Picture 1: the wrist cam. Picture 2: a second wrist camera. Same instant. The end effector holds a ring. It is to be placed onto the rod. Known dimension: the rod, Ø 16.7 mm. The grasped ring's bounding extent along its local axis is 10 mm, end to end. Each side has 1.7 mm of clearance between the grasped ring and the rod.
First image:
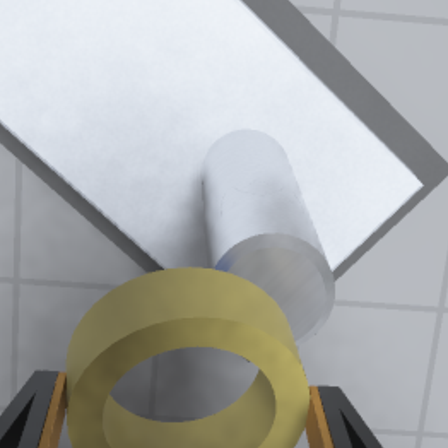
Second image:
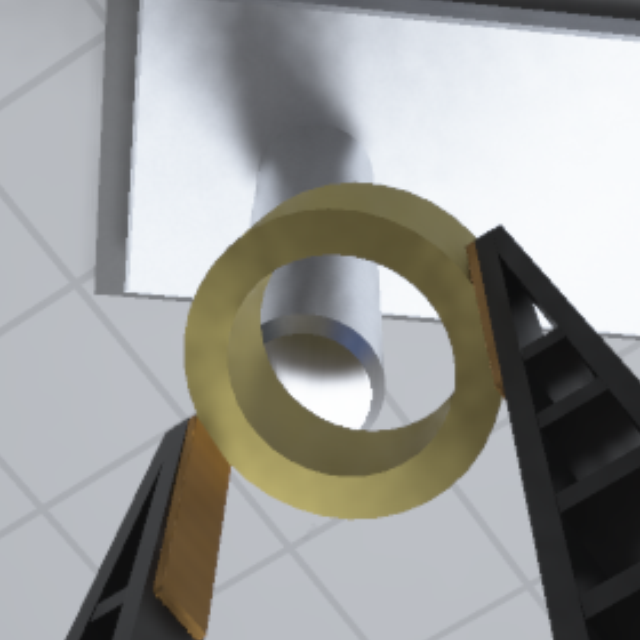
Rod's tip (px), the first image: (272, 297)
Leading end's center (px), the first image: (181, 361)
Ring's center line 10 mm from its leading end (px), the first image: (190, 415)
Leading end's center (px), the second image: (364, 328)
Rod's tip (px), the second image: (302, 395)
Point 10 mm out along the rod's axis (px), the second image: (299, 447)
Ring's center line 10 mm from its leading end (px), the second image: (339, 367)
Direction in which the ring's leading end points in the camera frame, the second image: [0.20, -0.20, 0.96]
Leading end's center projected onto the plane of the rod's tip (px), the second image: (363, 292)
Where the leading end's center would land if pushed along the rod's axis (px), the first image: (181, 334)
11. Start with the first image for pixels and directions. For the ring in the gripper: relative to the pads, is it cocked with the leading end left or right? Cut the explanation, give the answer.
Left
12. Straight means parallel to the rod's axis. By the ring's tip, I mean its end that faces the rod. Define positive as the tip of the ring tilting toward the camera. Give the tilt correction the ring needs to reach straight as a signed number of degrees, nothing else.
-14
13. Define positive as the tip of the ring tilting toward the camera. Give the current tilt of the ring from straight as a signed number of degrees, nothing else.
14
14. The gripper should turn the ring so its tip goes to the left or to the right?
So the tip goes to the right.
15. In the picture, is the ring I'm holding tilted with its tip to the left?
Yes
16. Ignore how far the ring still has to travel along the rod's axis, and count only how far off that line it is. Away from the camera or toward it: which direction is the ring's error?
Away from the camera.
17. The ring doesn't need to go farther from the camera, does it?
No, it doesn't.
